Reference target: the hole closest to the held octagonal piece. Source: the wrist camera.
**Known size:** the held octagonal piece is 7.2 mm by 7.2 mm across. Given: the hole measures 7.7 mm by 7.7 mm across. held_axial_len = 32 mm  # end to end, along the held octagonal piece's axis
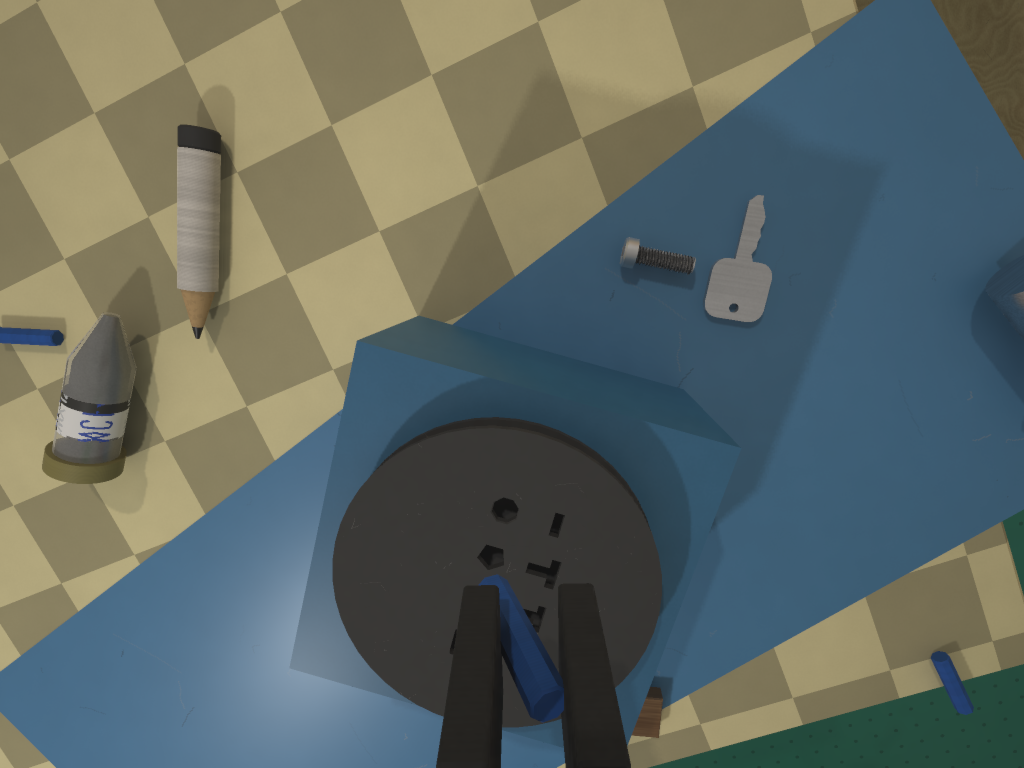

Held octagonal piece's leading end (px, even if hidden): [491, 588]
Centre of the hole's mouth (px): [505, 510]
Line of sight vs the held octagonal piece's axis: 42.5 degrees
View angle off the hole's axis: 25.4 degrees
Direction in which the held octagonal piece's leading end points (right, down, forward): [-0.35, -0.31, 0.88]
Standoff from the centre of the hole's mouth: 48.0 mm
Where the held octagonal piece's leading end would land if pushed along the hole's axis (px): [508, 499]
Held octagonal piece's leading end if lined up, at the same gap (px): [486, 603]
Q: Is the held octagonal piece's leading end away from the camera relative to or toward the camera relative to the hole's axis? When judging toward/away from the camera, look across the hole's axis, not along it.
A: Toward
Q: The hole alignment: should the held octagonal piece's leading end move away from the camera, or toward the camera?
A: Away
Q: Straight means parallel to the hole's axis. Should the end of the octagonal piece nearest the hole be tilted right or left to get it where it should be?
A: right
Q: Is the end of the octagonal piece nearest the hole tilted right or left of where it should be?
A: left
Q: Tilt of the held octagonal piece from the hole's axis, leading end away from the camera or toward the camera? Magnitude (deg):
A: Toward, 2.3 degrees
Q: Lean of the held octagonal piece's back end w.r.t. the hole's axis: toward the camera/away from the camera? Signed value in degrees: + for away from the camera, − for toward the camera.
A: +2.3
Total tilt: 25.9 degrees
